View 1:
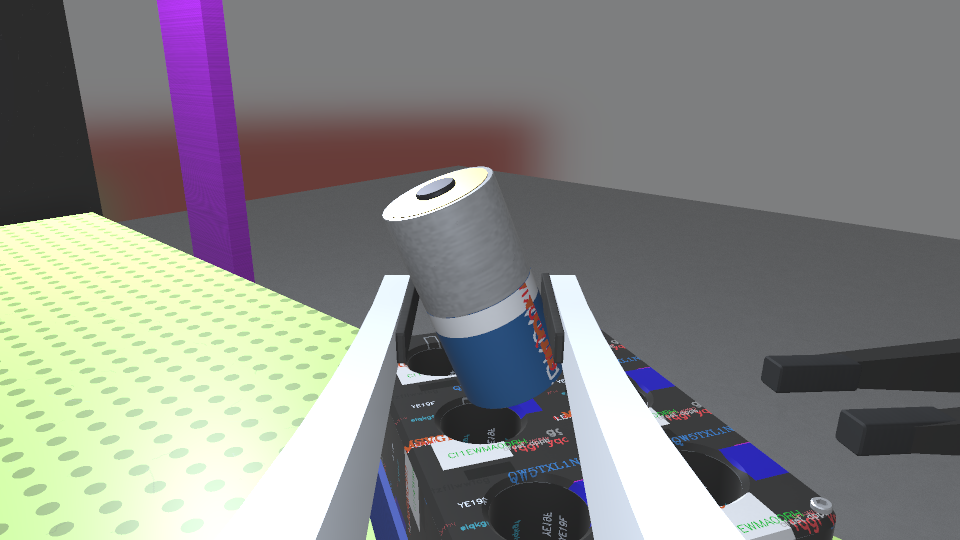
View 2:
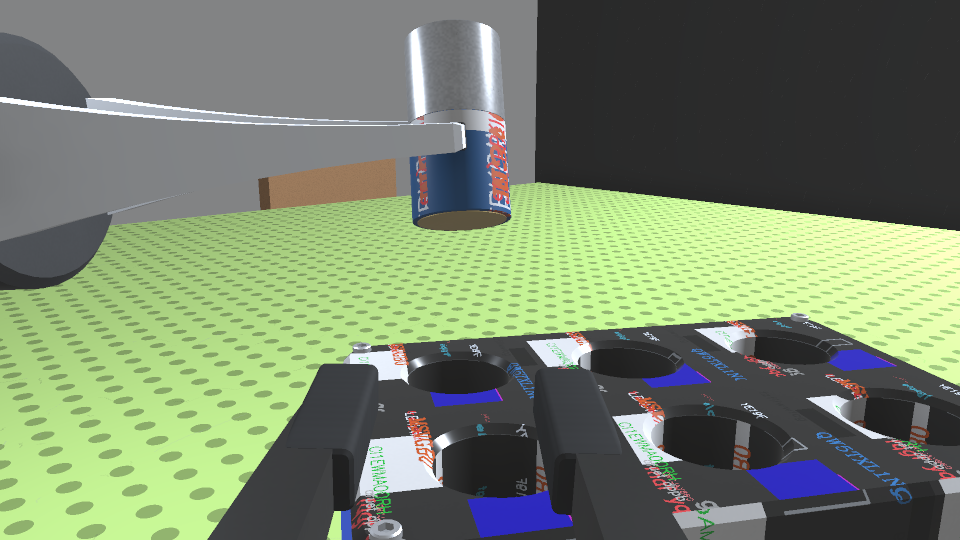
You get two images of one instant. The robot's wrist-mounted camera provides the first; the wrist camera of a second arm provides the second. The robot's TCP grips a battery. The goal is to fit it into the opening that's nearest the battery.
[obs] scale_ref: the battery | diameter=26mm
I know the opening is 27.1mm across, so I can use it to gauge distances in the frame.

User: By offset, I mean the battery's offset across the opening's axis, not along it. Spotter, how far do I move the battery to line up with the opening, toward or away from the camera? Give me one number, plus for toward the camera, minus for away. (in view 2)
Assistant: +7.1 mm
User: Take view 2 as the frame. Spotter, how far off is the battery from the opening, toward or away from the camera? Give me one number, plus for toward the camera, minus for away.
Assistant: -7.1 mm
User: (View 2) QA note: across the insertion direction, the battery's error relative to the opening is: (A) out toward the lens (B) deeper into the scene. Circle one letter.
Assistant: B
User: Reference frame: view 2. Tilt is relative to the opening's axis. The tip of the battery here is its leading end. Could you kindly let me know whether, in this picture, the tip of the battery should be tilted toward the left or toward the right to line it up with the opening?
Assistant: The tip should be tilted toward the left.
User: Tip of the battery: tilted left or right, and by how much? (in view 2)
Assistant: Right by 2.6°
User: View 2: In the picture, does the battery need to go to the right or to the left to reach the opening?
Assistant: It needs to go to the left.
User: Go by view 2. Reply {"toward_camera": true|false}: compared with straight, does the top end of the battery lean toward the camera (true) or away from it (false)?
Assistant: {"toward_camera": false}
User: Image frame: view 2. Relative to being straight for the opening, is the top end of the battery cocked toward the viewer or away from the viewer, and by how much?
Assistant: Away from the viewer, 21.4°
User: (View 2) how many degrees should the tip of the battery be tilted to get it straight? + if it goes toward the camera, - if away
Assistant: -21.4°
